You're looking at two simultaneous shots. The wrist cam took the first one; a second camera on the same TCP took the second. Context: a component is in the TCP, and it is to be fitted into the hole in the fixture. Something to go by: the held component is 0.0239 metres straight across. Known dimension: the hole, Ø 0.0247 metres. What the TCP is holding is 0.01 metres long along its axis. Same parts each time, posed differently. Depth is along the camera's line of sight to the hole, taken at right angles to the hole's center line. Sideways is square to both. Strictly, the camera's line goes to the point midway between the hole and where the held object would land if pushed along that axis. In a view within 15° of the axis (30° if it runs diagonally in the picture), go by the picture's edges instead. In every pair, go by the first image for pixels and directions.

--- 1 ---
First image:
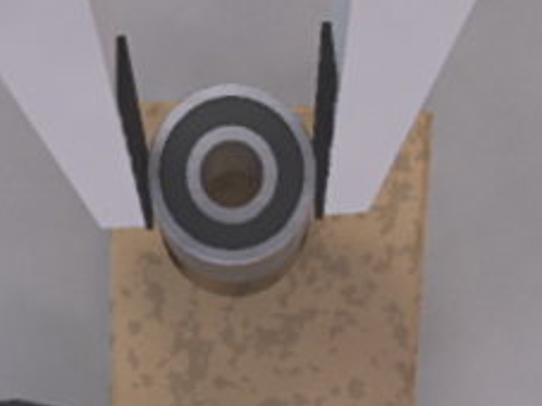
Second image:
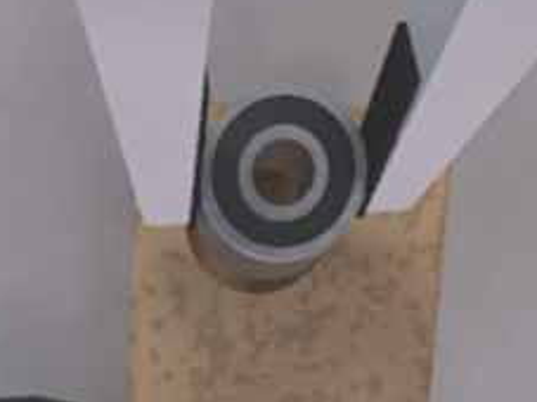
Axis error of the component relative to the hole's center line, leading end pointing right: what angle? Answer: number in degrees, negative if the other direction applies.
0
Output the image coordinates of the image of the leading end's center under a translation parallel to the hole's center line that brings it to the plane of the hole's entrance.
(234, 216)

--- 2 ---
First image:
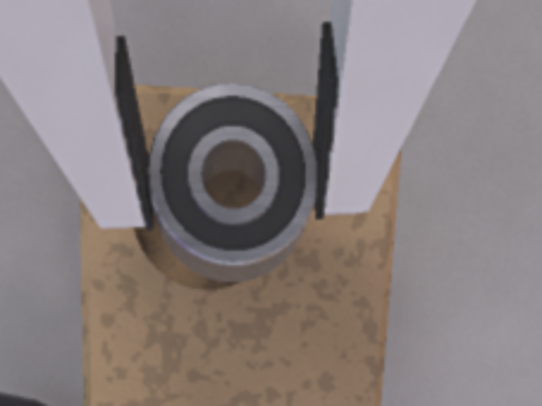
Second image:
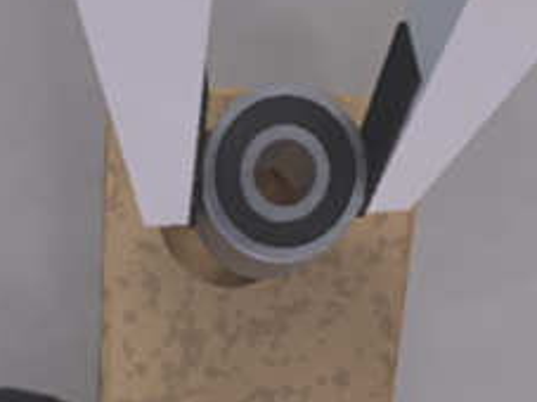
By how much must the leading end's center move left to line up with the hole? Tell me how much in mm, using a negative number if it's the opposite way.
3.9
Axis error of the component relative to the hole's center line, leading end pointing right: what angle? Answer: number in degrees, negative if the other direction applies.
0
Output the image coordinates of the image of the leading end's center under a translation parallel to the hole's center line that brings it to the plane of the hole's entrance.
(230, 212)

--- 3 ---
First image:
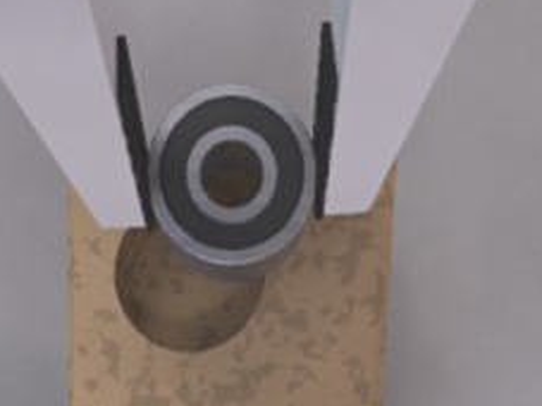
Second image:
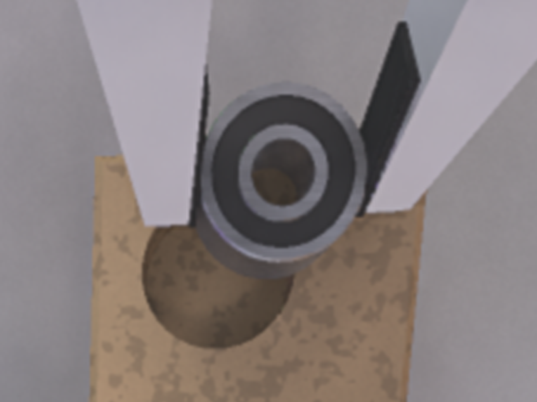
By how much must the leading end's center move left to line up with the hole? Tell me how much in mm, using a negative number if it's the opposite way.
11.4
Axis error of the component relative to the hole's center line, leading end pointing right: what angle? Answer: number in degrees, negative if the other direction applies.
-6
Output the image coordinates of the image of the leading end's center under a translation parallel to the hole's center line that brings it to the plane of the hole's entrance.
(234, 206)

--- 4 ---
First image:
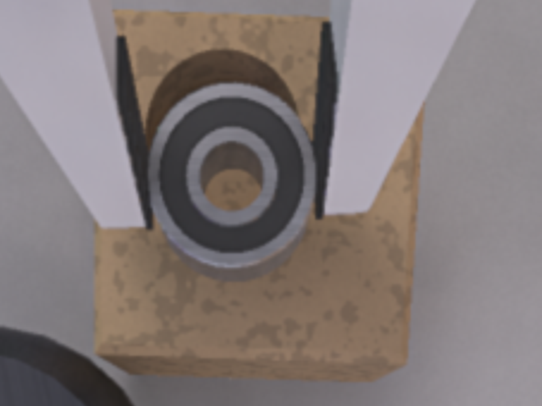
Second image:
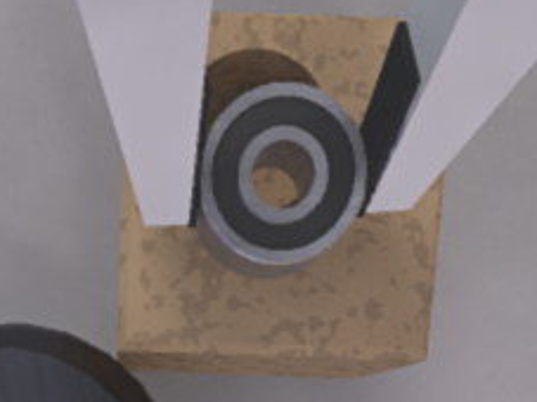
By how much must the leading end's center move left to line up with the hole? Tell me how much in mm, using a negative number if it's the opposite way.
0.9
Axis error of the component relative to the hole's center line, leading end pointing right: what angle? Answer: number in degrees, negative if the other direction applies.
0
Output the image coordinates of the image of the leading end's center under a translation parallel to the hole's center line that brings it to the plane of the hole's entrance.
(234, 210)

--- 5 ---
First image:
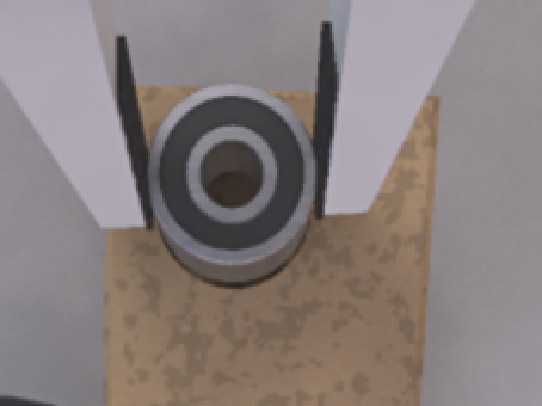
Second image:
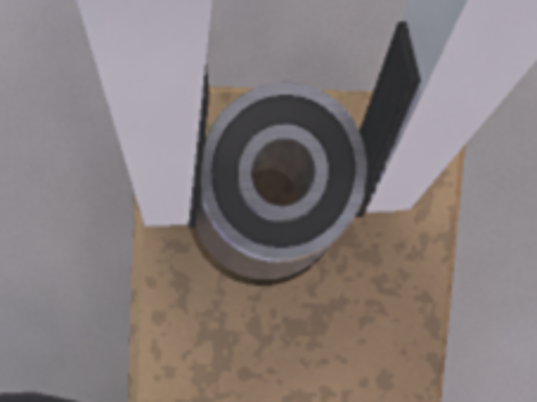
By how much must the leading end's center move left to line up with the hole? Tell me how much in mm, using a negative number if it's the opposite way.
0.0
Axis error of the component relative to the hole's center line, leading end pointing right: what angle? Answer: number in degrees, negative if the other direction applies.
0
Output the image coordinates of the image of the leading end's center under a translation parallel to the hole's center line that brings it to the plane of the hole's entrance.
(233, 207)

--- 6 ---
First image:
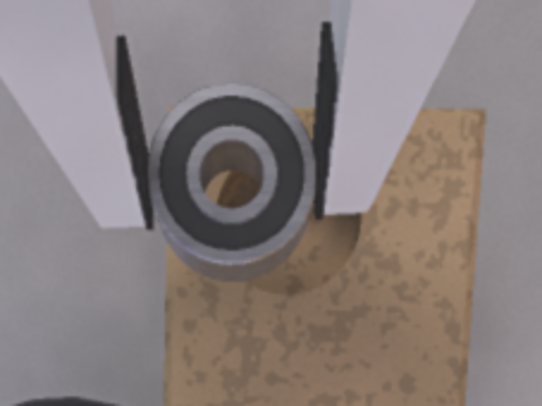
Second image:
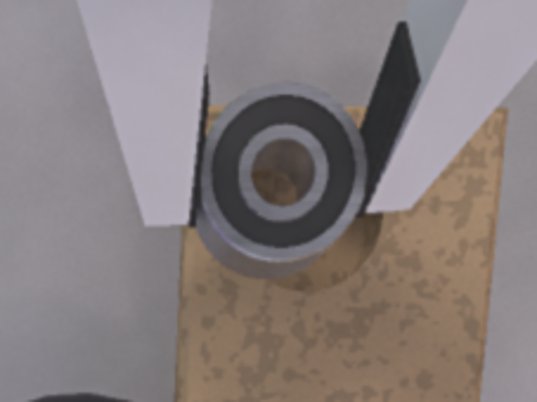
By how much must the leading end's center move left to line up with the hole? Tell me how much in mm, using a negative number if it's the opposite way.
-8.5
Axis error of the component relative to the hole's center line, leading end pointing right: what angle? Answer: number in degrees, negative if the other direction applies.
-3
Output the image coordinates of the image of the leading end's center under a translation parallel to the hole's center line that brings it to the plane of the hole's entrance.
(237, 223)
